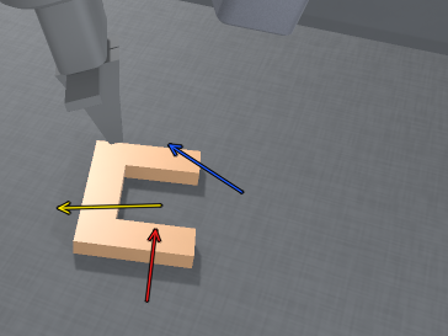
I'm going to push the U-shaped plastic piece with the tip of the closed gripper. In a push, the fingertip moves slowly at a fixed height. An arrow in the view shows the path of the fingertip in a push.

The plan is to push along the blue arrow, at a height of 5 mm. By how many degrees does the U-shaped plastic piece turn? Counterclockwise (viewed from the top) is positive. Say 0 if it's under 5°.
21
